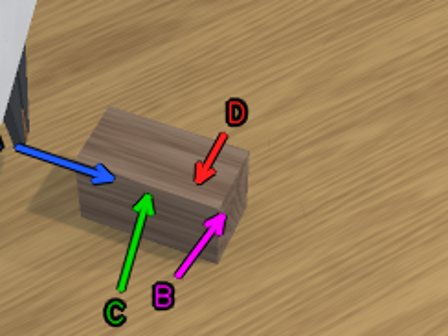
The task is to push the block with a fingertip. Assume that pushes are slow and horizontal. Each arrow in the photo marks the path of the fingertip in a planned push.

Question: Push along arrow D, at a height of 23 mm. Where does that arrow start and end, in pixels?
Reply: From (223, 135) to (198, 180)

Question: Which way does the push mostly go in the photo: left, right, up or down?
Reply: down

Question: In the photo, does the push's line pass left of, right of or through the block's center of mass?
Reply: Right of it

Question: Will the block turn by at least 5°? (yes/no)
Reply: yes
